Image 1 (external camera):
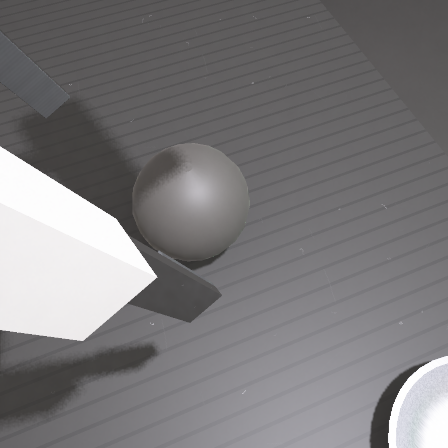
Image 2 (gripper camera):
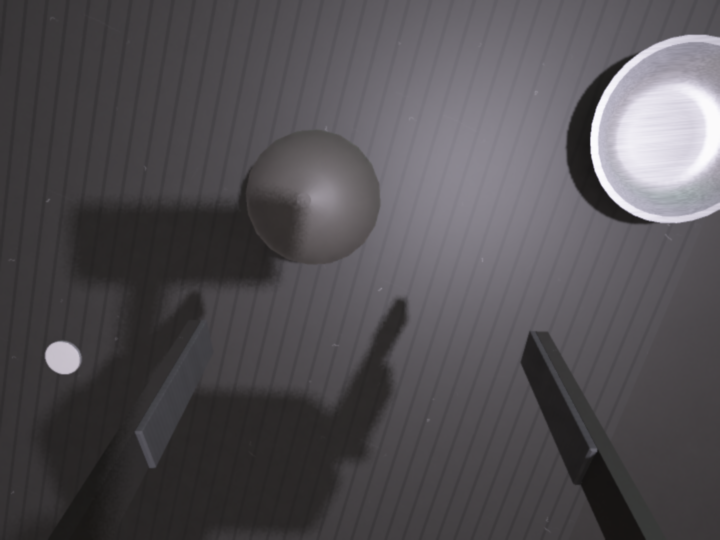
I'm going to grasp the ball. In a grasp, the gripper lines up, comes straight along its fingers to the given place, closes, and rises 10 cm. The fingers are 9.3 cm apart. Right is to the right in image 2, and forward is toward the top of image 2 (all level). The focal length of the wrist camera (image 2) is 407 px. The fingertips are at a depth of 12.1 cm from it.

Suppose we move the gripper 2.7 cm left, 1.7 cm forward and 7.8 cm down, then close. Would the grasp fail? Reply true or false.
true

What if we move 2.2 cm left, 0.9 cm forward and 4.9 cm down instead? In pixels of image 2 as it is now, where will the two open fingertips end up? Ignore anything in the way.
(202, 275) and (428, 281)

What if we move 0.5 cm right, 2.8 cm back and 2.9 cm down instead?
(256, 381) and (502, 390)

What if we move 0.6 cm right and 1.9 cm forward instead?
(227, 272) and (551, 282)

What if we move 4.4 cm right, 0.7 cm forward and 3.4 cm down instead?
(361, 289) and (612, 297)

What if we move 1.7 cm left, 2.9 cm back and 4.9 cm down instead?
(221, 361) and (437, 368)

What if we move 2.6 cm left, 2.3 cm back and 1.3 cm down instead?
(155, 387) and (427, 396)

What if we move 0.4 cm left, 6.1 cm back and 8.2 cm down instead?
(272, 393) and (450, 399)

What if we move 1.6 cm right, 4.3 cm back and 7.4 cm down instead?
(305, 368) and (494, 375)
